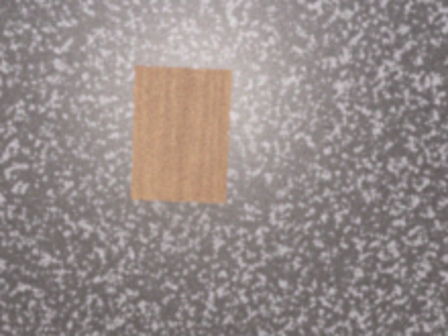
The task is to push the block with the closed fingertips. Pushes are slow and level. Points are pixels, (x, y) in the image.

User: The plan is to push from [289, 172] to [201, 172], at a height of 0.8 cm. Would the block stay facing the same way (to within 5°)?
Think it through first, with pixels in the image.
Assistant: In the image, it goes mostly left.
The center of mass is at [181, 133].
The push's line passes below the center of mass.
Pushing left, below the center of mass, turns it clockwise.
Answer: No
